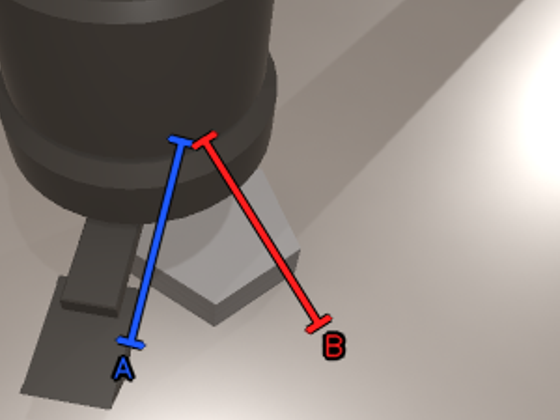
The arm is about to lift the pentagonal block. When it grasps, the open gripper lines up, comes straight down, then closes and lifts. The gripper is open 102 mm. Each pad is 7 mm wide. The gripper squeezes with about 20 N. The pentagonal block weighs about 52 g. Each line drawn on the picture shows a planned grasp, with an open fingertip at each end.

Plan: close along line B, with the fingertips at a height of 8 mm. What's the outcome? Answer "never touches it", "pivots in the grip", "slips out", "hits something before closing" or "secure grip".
secure grip
